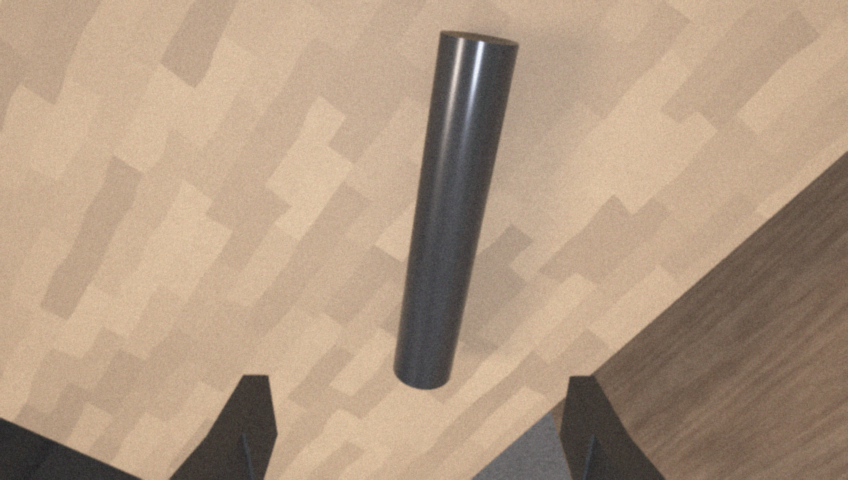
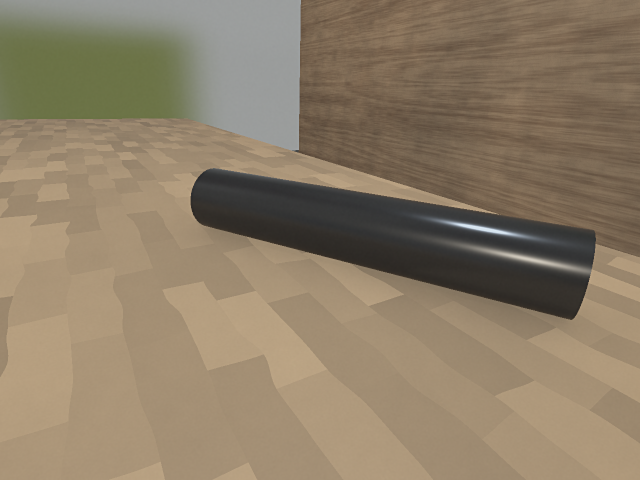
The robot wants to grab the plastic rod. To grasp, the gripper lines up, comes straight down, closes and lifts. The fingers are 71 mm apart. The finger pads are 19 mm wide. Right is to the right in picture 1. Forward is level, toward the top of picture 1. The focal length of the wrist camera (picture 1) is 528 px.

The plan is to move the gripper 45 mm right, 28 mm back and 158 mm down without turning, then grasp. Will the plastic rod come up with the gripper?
No

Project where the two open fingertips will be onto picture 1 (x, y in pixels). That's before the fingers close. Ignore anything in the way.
[437, 228] and [570, 229]

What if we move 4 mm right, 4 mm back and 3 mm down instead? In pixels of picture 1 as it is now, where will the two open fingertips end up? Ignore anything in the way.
[295, 407] and [575, 408]

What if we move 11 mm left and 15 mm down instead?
[244, 365] and [508, 366]

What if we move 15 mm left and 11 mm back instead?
[218, 438] and [498, 439]

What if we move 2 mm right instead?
[282, 405] and [573, 406]
